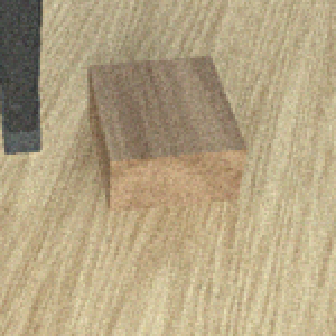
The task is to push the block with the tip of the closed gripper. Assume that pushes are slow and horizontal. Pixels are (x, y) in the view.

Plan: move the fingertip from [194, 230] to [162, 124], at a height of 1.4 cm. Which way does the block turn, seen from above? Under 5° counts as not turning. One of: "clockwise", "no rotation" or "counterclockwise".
no rotation
